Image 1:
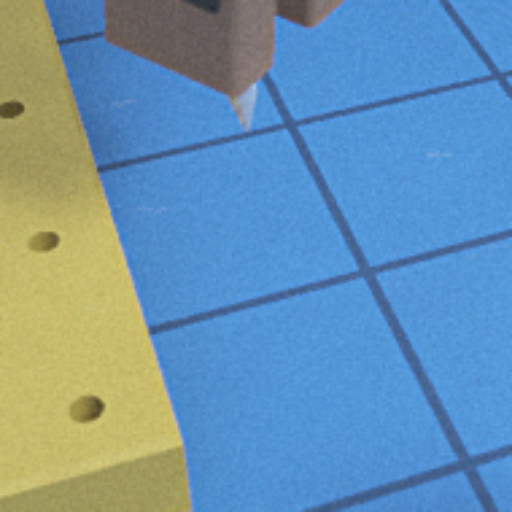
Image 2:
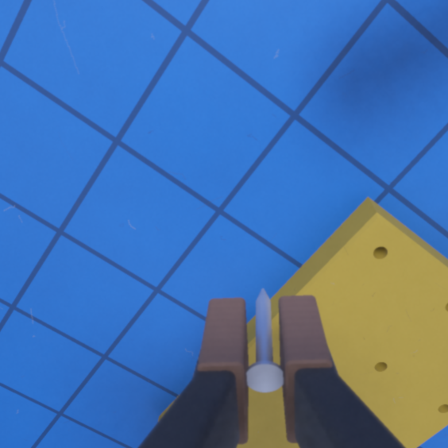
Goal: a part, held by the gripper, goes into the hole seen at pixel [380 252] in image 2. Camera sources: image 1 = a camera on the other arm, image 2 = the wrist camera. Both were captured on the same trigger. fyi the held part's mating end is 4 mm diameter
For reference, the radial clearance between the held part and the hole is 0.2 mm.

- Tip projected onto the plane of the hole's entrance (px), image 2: (261, 256)
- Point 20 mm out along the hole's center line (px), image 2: (397, 287)
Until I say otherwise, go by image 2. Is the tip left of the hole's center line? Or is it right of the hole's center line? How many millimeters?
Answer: Left, 36.0 mm
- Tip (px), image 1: (246, 130)
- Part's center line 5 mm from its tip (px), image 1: (242, 100)
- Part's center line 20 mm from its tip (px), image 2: (264, 337)
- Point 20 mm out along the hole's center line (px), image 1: (65, 293)
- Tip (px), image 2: (262, 289)
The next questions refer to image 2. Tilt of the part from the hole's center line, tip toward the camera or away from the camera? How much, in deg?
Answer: Toward, 3.4°
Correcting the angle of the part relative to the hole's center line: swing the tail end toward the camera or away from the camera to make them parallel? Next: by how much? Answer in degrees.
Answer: Toward, 3.4°
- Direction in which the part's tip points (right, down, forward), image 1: [0.04, 0.85, 0.53]
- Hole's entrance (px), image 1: (86, 408)
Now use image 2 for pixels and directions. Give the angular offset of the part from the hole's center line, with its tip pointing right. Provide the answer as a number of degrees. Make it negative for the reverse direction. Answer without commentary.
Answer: 1.4
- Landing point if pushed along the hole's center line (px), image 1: (255, 234)
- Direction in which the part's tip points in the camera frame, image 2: [0.03, -0.52, 0.85]
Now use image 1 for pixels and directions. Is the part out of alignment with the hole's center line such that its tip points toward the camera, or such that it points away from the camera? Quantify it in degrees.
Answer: Toward, 2.8°
